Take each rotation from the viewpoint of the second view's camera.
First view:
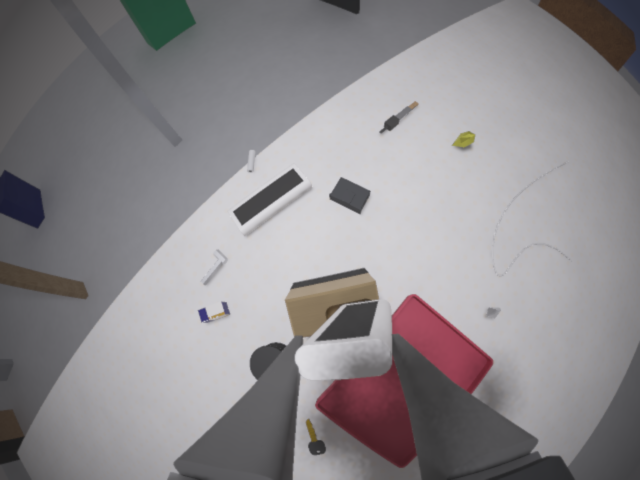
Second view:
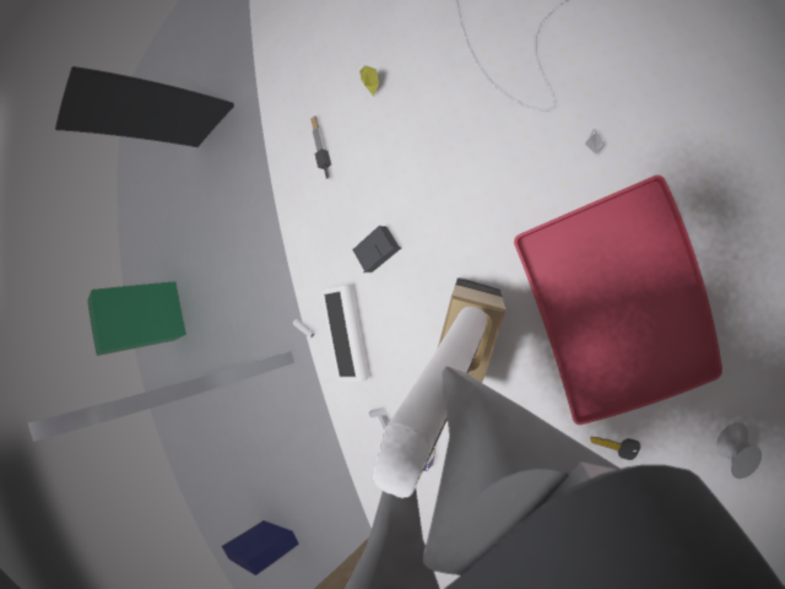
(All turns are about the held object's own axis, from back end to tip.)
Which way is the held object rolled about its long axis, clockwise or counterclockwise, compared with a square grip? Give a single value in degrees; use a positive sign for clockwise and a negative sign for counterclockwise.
-9

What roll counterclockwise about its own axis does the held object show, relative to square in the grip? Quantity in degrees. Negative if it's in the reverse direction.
9

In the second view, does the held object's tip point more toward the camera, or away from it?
Away
